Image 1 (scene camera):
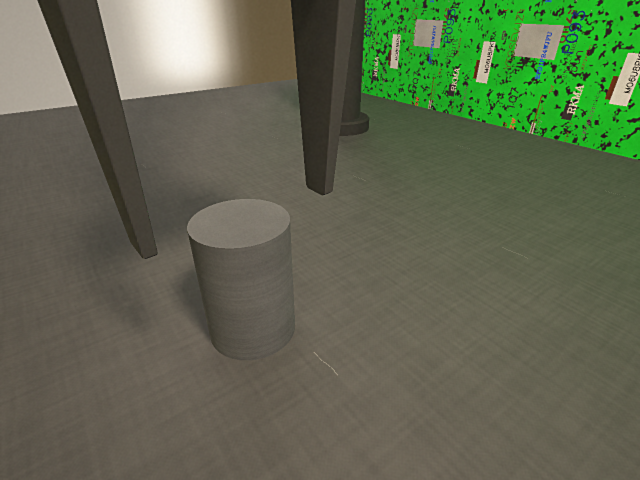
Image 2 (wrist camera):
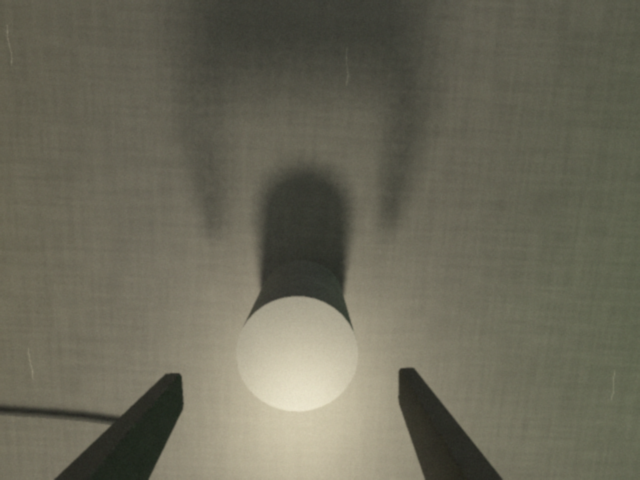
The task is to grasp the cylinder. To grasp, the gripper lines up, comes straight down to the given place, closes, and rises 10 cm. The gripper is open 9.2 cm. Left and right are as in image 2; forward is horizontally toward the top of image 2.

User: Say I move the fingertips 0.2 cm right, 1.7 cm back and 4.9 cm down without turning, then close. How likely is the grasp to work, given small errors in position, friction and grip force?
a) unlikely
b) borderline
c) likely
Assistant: b

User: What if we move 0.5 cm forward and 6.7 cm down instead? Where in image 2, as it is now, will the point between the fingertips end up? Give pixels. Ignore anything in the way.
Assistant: (297, 319)

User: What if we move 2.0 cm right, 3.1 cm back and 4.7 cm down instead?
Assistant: (330, 392)

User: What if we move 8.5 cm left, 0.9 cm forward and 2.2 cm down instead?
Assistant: (114, 347)
